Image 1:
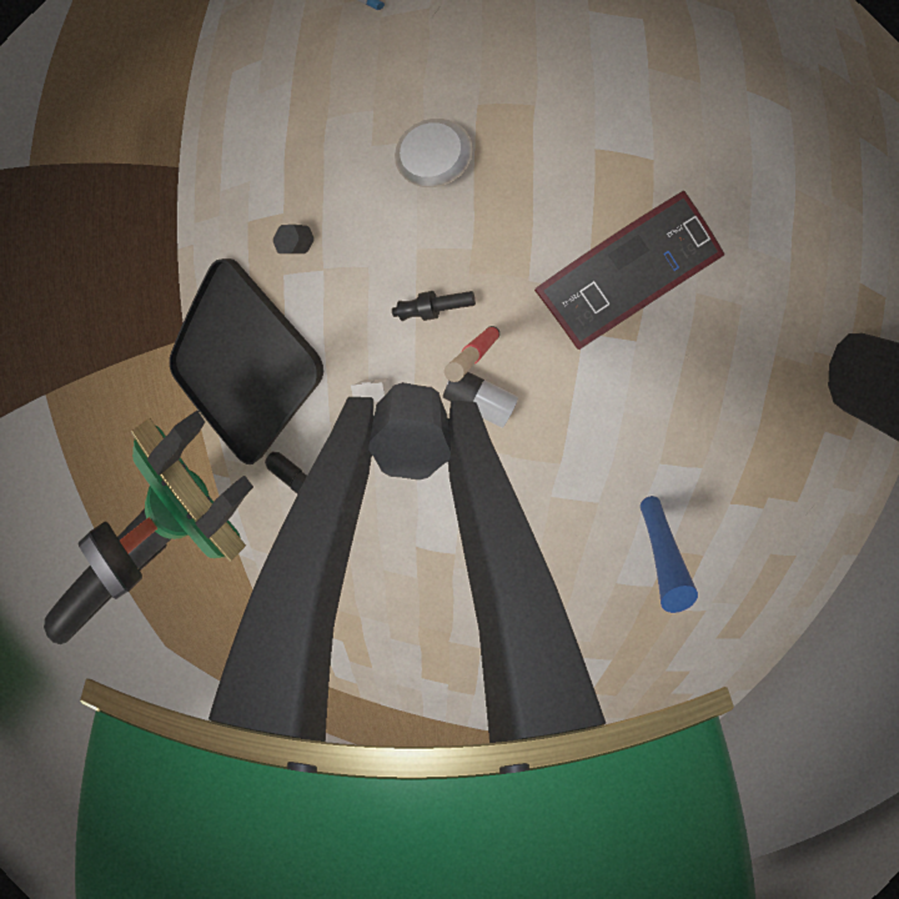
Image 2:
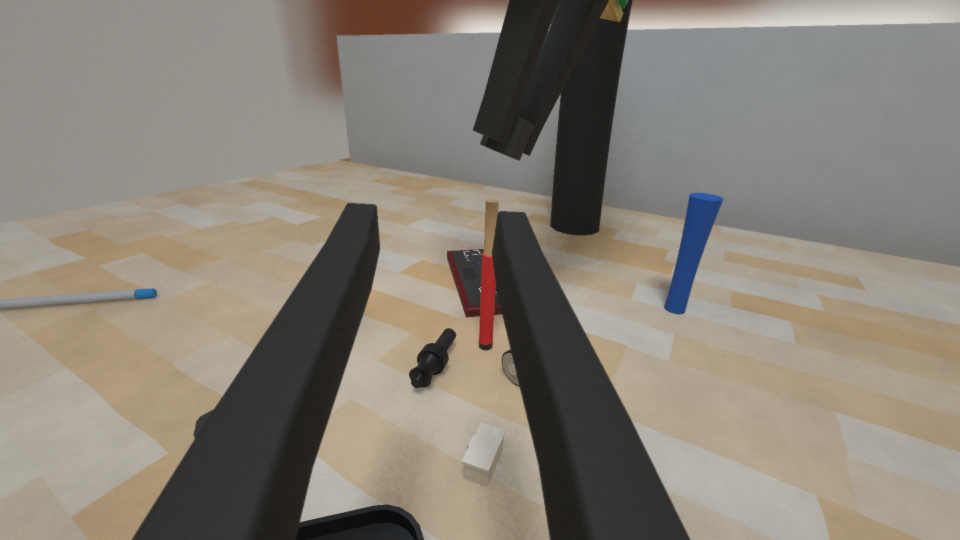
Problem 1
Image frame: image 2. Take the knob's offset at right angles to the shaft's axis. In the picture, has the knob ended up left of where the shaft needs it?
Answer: No

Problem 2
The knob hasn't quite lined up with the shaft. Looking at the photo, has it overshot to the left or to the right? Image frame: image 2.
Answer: It has overshot to the right.

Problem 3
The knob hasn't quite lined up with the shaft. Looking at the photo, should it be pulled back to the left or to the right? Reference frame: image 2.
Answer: It should be pulled back to the left.

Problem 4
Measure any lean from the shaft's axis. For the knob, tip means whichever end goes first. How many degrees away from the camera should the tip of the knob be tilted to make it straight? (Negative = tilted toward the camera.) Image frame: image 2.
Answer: 10°

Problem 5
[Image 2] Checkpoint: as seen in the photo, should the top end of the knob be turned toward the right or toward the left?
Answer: left

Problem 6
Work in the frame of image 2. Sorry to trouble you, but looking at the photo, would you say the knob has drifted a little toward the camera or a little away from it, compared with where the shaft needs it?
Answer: toward

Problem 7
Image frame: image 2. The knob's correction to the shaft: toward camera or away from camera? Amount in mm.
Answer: Away from camera, 10.2 mm.

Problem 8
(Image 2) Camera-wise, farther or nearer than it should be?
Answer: Nearer
